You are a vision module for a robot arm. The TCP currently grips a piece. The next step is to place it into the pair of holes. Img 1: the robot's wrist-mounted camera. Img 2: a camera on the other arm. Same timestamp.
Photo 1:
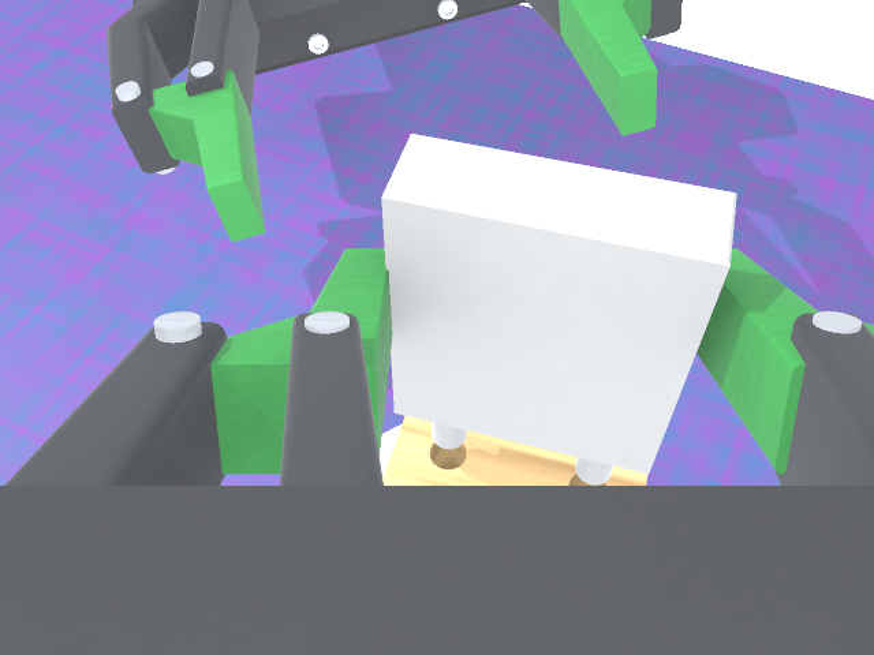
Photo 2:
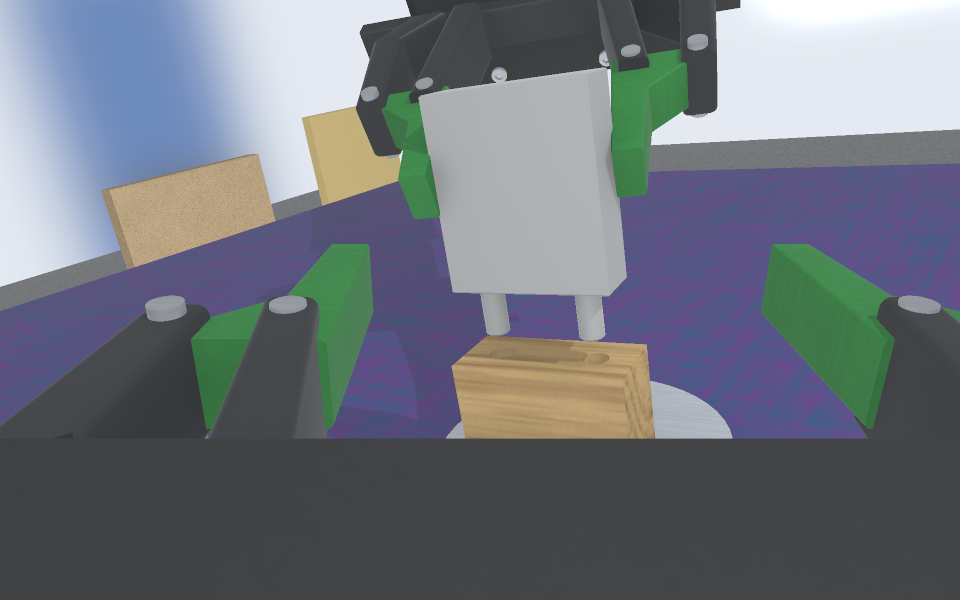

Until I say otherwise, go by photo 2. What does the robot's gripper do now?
It's lined up and straight, so push it straight in.
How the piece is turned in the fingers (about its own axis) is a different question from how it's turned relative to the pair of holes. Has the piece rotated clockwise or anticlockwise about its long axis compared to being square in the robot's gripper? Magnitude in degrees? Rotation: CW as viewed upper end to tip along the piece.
Clockwise, 15.9°
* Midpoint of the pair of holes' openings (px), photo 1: (517,470)
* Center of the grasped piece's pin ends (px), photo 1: (519,453)
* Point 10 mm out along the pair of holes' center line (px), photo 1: (521,440)
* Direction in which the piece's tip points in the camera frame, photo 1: [0.00, 0.63, 0.77]
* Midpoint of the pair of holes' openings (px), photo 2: (547,355)
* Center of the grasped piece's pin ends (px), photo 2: (544,335)
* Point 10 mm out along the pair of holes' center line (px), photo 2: (542,317)
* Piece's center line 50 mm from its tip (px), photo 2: (515,127)
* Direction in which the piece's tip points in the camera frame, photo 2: [0.15, 0.94, 0.32]
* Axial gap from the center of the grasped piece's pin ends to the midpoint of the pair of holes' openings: 5.6 mm
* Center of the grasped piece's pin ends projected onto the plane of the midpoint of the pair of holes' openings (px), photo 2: (547,355)
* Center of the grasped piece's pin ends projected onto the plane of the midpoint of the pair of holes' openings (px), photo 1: (517,469)
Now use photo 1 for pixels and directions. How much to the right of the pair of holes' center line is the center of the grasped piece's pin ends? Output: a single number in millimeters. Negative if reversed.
0.0
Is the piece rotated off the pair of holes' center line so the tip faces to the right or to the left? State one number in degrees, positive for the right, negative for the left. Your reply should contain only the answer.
0.1
